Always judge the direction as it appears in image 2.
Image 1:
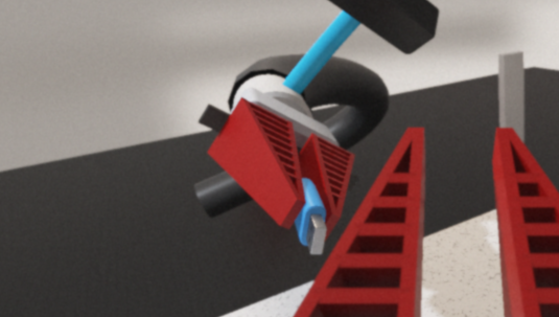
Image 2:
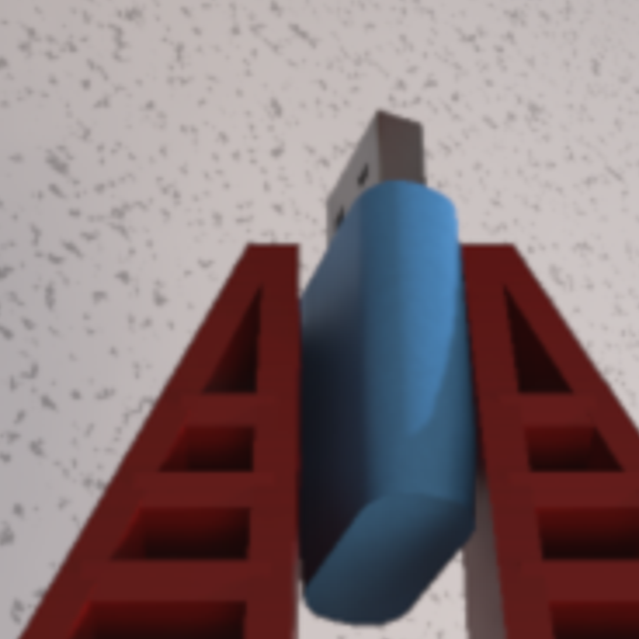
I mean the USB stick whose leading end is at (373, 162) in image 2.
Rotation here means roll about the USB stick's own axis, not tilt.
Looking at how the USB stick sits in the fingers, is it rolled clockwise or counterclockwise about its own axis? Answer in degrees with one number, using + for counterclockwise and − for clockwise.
-21.9

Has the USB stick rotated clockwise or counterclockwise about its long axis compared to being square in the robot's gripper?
Clockwise
